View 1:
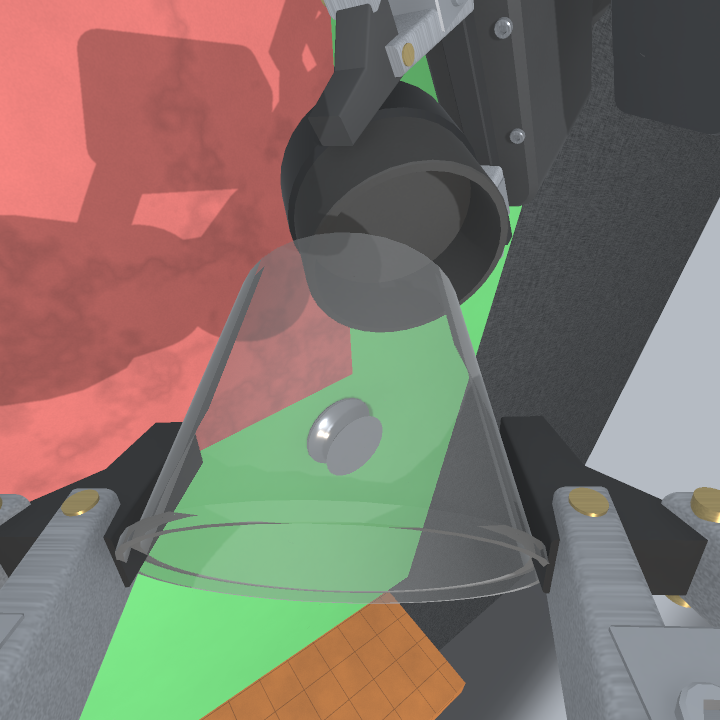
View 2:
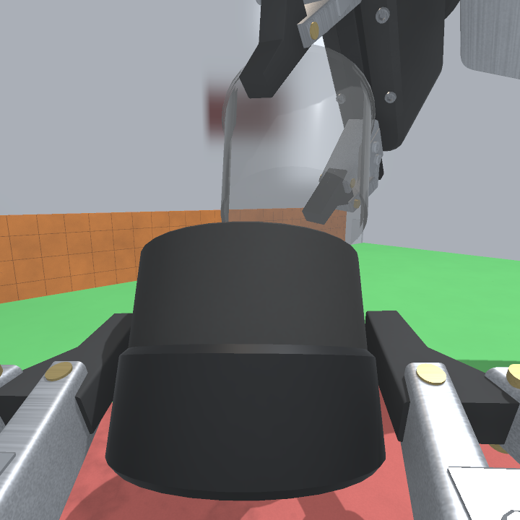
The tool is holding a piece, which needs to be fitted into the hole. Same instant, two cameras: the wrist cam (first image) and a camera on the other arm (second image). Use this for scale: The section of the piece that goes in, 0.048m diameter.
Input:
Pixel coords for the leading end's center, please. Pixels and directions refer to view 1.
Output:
(349, 319)
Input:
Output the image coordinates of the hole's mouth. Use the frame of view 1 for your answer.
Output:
(409, 262)
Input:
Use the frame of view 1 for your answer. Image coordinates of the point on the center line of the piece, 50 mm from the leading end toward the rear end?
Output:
(336, 562)
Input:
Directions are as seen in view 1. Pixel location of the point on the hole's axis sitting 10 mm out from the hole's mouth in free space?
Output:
(420, 287)
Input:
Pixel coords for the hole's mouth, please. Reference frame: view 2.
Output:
(250, 265)
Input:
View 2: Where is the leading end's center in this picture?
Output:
(292, 222)
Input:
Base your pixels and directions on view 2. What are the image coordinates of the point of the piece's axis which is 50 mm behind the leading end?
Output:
(296, 129)
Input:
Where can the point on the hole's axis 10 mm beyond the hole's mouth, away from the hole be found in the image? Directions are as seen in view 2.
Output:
(250, 230)
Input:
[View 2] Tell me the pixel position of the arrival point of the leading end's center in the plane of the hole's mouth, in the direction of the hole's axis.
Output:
(293, 281)
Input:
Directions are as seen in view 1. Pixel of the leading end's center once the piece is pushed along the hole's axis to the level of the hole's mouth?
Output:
(332, 262)
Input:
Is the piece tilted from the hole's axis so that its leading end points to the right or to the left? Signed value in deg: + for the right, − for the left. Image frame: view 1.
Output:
14
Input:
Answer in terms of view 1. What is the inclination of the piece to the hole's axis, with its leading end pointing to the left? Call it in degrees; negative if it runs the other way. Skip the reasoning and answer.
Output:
-14
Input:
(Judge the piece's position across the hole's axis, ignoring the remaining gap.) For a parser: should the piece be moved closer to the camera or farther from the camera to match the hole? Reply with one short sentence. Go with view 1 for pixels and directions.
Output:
It should be moved farther from the camera.
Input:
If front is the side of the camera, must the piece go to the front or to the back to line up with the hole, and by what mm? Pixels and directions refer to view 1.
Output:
To the back, 9.6 mm.
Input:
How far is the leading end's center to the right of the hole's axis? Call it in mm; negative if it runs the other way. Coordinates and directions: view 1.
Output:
-18.5
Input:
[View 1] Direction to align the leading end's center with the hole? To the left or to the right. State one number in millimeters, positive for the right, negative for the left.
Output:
18.5
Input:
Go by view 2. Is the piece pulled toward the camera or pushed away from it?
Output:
pushed
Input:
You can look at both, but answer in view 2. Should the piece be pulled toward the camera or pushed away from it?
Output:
pulled
